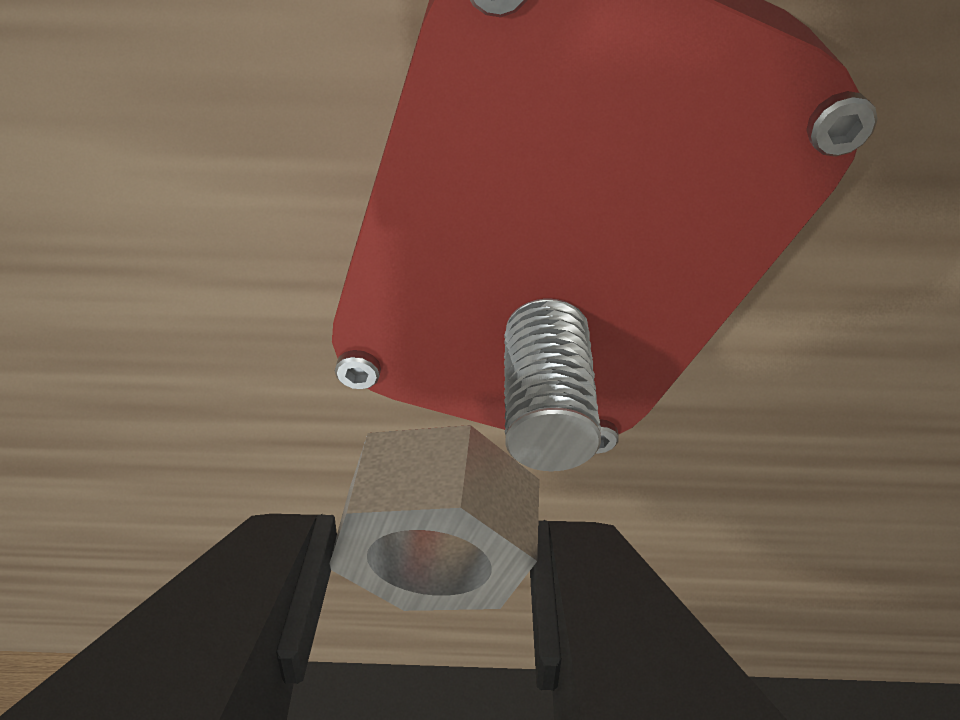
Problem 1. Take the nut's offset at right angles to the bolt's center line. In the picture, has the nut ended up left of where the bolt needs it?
Yes
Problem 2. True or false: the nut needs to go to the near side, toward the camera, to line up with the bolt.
False
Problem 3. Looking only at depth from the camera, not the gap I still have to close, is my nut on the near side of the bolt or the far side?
It's on the near side.
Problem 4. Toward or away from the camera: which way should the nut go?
Away from the camera
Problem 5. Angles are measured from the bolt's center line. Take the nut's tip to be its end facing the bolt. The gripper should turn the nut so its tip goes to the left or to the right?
So the tip goes to the left.
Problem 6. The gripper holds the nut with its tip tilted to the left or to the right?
The tip is tilted to the right.
